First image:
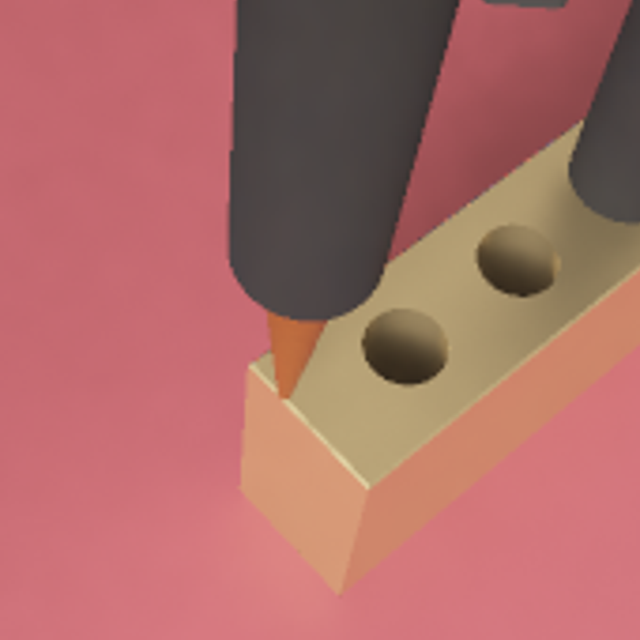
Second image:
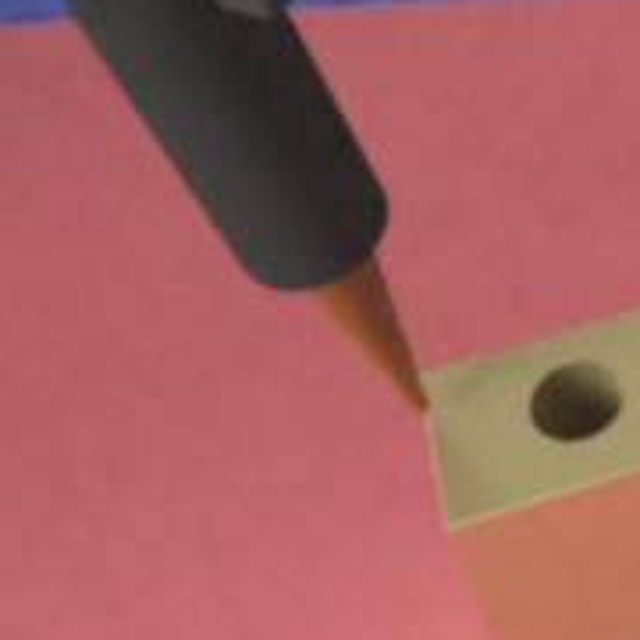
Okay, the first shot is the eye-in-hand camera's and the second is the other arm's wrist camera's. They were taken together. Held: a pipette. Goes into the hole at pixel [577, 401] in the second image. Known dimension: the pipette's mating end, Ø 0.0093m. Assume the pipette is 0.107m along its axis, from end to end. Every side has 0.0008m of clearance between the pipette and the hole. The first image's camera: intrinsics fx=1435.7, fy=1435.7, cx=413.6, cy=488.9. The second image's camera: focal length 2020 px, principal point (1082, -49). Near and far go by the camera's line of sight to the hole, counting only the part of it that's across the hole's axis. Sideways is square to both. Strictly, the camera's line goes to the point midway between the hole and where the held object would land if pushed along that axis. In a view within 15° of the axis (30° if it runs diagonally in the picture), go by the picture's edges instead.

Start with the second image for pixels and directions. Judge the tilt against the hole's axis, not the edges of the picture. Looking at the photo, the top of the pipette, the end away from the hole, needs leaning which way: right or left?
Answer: right
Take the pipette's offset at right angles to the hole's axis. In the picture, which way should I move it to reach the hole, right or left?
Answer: right
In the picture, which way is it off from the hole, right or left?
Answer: left
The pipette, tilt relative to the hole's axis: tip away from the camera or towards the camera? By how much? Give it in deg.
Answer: 5° away
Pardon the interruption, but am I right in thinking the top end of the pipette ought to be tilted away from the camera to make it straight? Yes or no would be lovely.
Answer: Yes
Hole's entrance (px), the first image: (405, 346)
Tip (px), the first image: (285, 391)
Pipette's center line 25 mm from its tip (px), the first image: (298, 307)
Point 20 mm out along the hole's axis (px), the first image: (428, 260)
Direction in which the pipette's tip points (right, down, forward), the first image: [-0.14, 0.29, 0.95]
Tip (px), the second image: (421, 406)
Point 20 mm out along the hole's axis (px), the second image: (547, 298)
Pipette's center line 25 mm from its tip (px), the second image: (355, 296)
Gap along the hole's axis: 2.2 mm
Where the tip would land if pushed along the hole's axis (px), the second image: (425, 417)
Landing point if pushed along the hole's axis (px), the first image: (284, 400)
